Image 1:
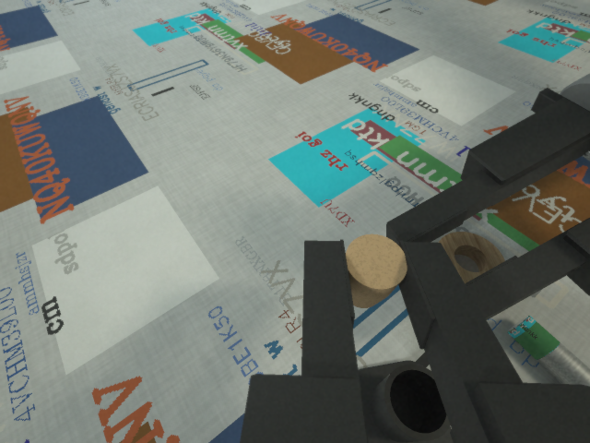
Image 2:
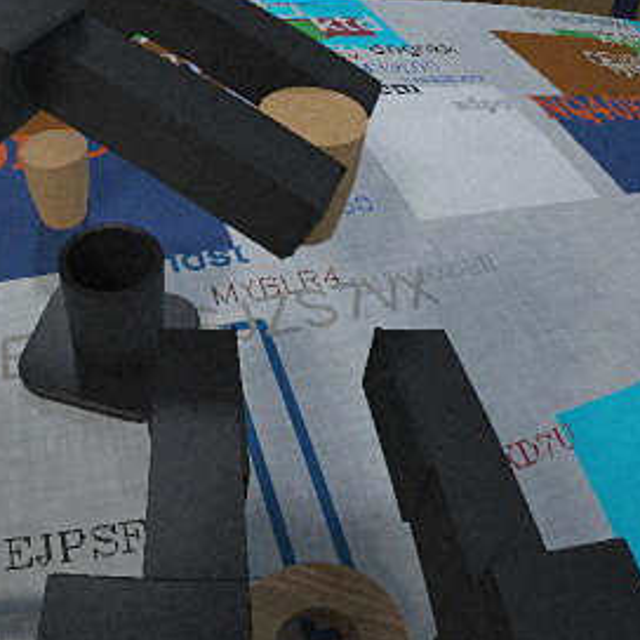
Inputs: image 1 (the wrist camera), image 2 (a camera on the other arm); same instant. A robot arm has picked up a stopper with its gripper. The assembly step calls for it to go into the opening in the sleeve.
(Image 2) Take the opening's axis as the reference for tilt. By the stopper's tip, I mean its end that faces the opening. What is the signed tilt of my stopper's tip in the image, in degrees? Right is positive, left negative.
3°

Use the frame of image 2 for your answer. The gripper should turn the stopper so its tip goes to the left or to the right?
So the tip goes to the left.

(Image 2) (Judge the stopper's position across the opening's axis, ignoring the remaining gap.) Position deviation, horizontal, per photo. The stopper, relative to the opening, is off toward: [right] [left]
Right

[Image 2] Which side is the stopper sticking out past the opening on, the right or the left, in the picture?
right
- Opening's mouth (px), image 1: (418, 399)
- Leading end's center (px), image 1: (361, 290)
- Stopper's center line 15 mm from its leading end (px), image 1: (368, 275)
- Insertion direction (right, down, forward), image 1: [0.02, 0.60, 0.80]
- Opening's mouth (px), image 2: (110, 258)
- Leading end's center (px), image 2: (301, 221)
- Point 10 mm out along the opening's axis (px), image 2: (107, 227)
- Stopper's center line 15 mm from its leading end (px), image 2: (308, 167)
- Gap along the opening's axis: 12 mm
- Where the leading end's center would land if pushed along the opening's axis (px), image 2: (293, 259)
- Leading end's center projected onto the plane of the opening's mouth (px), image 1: (357, 301)
